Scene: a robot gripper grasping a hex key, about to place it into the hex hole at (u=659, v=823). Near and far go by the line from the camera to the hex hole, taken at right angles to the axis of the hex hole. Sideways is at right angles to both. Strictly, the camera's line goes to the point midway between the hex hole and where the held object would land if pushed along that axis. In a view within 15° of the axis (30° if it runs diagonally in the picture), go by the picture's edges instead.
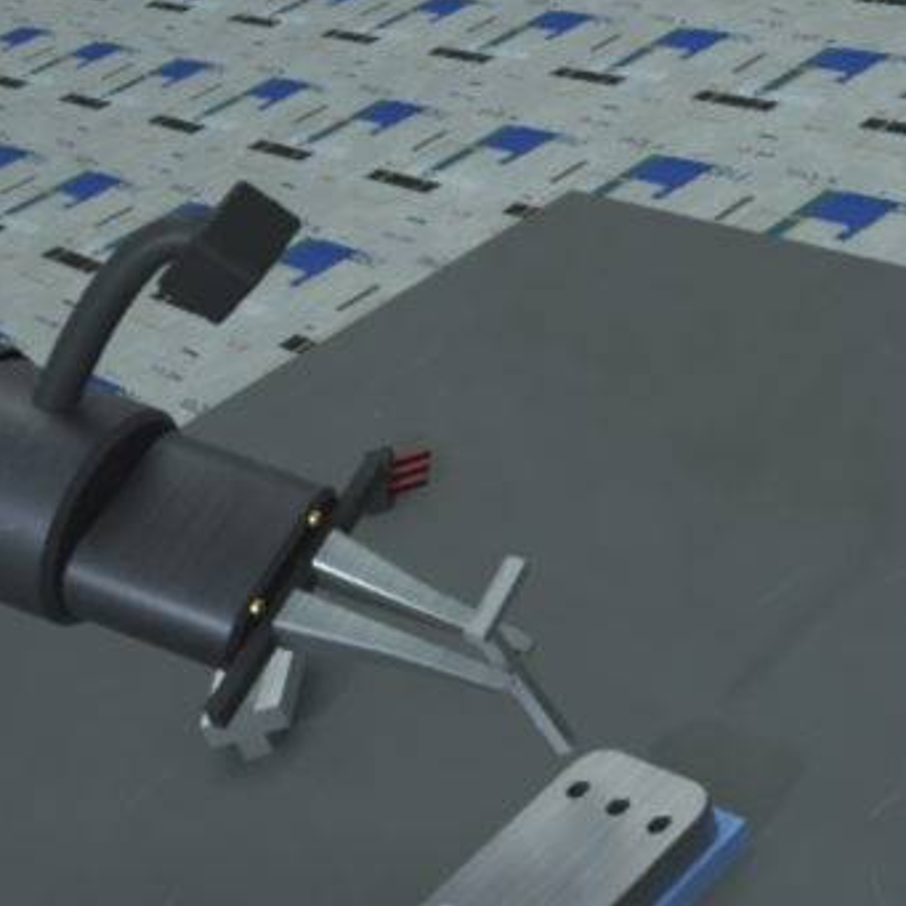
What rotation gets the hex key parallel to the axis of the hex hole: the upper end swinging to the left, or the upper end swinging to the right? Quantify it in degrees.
8° right
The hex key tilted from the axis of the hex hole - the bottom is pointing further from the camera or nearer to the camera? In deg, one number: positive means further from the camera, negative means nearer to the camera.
+14
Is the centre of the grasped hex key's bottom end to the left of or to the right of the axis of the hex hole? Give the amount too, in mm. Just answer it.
17.6 mm left
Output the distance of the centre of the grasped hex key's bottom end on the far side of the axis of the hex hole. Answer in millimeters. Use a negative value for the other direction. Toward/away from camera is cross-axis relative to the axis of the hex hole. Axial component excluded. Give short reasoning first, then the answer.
Bottom at (566, 744), hex hole at (659, 823)
Gap along the axis ≈ 16.8 mm
Pushed straight in, it lands at (582, 782)
Its miss has a component of 70.9 px further from the camera
Scale that way ≈ 1.92 px/mm
Offset = 70.9 / 1.92 = 36.9 mm
Final answer: +36.9
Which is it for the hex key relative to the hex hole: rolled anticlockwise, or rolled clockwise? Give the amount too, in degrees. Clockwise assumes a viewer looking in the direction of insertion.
Hard to tell from this view: somewhere between 7° anticlockwise and 43° anticlockwise. I'd look again from closer, or from another side.
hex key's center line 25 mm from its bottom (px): (537, 704)
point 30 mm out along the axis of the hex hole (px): (631, 754)
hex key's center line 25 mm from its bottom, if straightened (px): (542, 687)
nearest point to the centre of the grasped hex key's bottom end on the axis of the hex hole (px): (643, 785)
